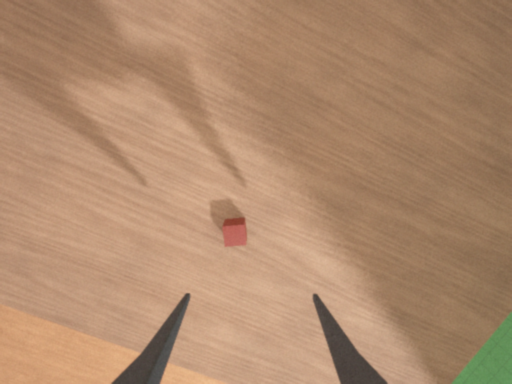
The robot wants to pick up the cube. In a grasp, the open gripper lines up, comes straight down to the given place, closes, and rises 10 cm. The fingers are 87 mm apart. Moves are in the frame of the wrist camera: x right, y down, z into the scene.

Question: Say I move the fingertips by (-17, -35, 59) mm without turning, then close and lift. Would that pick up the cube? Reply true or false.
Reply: true

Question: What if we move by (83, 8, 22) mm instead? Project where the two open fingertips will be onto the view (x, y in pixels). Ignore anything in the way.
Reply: (301, 292) and (408, 293)
